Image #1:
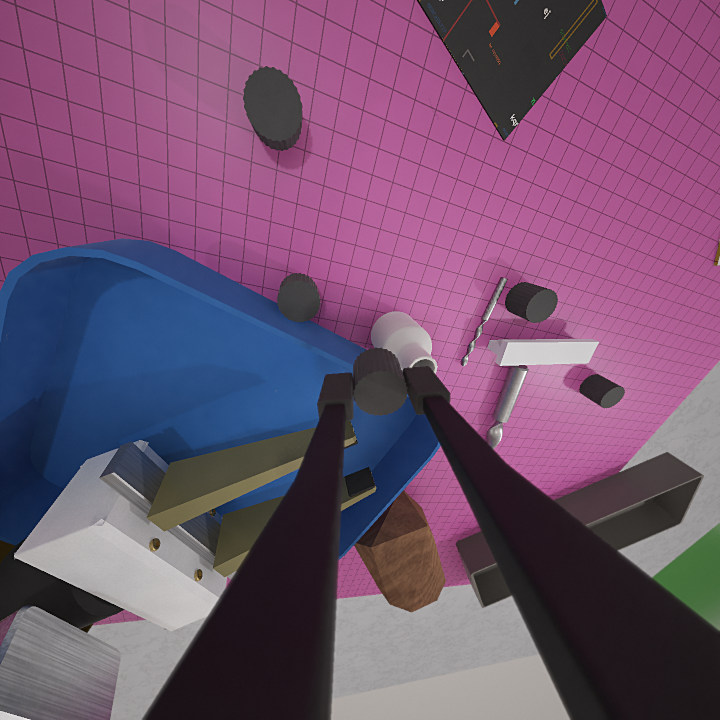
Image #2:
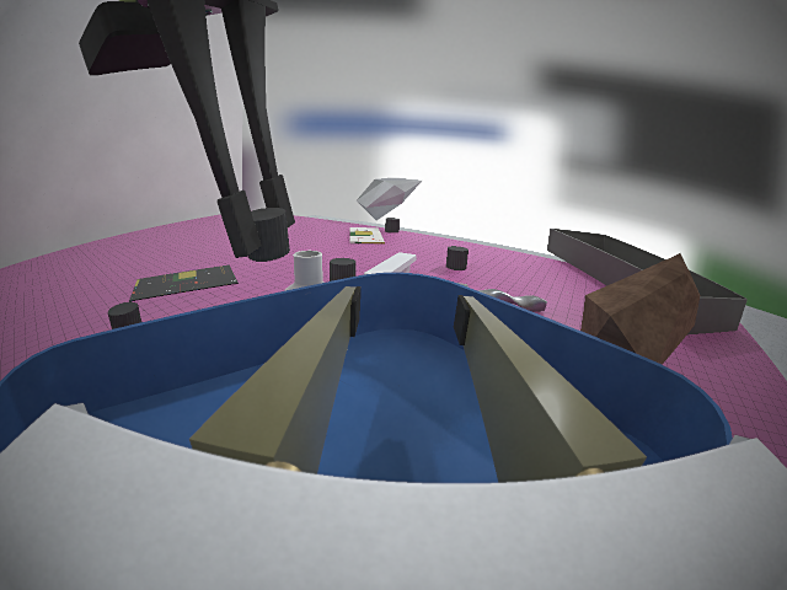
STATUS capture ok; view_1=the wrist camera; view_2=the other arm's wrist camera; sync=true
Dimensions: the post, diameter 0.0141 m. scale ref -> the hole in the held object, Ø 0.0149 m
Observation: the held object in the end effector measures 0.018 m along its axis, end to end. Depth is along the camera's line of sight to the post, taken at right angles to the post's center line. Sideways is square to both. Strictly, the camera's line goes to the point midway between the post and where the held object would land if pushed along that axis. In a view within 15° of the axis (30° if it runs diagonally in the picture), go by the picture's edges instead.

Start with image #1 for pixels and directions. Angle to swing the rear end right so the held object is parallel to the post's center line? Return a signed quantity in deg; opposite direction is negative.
8
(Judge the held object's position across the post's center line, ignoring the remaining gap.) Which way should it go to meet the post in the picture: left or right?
Right
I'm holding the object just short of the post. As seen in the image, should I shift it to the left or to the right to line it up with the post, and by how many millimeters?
To the right, 15.8 mm
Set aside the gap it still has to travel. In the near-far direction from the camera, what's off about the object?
It's too near the camera.
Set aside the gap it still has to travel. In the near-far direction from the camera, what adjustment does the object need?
Move it farther from the camera.
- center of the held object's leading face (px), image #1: [376, 368]
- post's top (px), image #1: [422, 370]
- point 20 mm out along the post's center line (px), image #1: [443, 396]
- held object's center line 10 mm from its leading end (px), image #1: [378, 382]
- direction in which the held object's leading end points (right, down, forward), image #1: [-0.03, -0.48, 0.88]
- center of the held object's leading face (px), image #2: [268, 252]
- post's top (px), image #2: [307, 253]
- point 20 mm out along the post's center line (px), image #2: [307, 212]
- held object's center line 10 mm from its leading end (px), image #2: [265, 231]
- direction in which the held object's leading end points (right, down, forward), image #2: [-0.01, 0.87, 0.50]
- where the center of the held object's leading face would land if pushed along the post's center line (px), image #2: [269, 264]
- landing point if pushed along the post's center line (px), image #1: [373, 362]
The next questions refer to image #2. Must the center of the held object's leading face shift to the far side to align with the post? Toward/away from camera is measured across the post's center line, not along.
yes
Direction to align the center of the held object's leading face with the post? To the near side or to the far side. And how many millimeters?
15.2 mm to the far side
